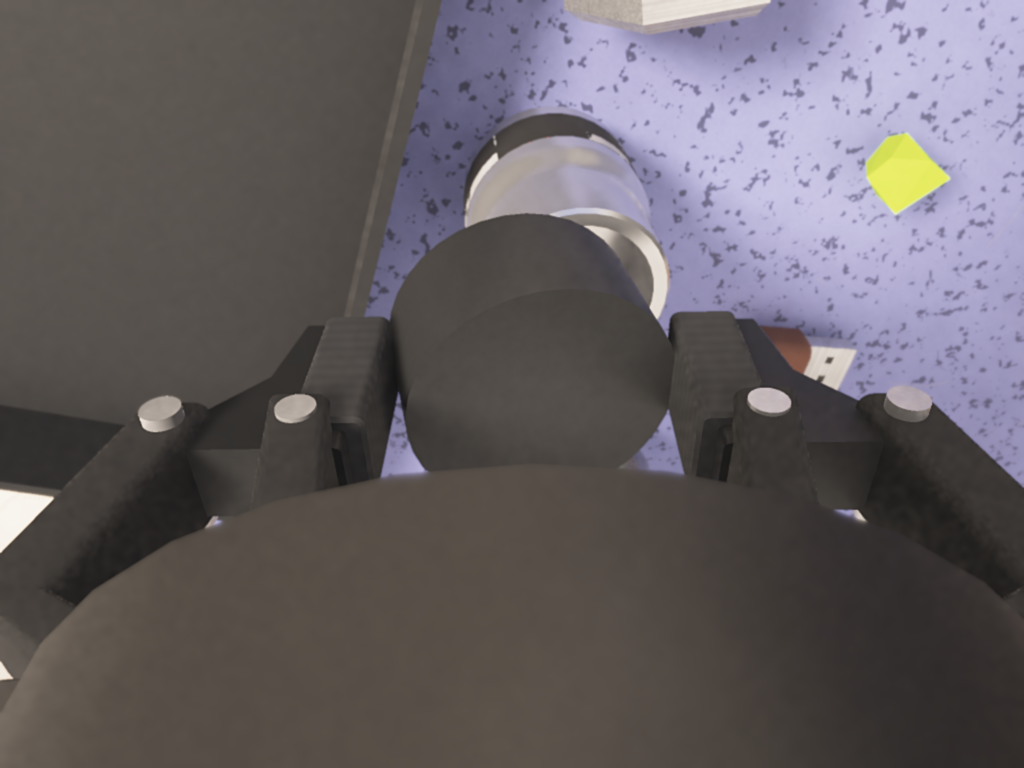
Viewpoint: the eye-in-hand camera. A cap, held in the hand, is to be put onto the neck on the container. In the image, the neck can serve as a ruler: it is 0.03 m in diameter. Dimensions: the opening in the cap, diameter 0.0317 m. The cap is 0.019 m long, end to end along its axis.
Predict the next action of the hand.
Swing the cap's back end 7° left and 4° towards the camera, pivoting on its leading end. Move the cap 10.8 mm right and 5.1 mm away from the camera. Then push it straight on.
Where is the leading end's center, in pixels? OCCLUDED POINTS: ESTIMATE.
(512, 323)
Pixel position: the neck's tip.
(578, 296)
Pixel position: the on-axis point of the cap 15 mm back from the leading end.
(537, 388)
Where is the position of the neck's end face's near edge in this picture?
(562, 216)
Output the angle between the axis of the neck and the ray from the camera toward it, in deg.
33°
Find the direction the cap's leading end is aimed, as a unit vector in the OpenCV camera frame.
[-0.22, -0.63, 0.74]
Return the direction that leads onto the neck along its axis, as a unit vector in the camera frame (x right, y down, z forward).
[-0.09, -0.61, 0.79]
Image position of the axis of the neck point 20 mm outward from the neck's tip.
(600, 370)
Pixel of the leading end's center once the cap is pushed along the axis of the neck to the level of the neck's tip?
(505, 284)
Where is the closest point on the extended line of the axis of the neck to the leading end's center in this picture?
(589, 334)
